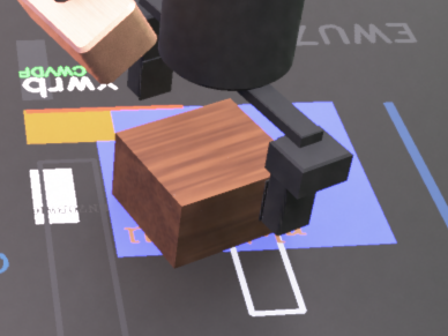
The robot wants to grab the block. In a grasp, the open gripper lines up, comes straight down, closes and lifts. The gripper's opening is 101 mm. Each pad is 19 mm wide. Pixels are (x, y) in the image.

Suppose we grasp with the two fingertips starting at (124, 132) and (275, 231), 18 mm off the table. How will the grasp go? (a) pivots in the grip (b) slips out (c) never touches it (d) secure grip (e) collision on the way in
d
